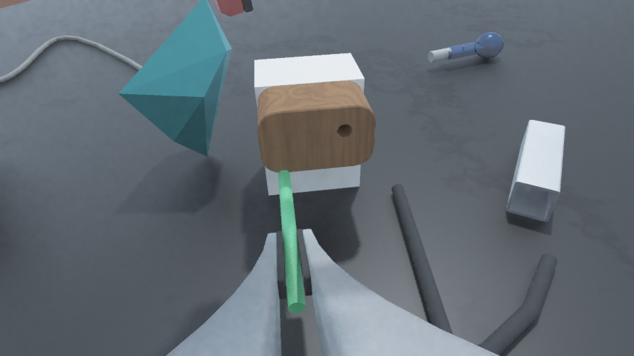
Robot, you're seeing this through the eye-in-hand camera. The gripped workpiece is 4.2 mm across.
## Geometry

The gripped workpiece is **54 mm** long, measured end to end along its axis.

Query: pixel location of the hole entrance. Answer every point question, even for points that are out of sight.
(344,131)

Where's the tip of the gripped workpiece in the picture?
(284,174)

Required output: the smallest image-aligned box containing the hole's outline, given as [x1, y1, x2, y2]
[337, 124, 351, 137]

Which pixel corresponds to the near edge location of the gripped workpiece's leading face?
(282,170)

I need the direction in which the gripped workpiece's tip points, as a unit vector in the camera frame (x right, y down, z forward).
[-0.12, -0.60, 0.79]

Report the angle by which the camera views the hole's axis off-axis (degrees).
32 degrees

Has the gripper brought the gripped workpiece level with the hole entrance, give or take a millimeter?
yes

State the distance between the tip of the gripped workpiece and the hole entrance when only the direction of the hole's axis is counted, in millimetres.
0.2 mm

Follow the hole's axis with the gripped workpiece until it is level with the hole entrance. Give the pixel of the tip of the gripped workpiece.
(284,174)

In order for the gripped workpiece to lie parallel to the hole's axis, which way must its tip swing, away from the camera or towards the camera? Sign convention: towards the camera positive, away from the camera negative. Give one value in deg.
0

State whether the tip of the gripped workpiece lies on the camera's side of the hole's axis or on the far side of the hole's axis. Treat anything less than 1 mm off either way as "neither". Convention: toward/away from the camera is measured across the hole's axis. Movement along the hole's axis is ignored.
far side
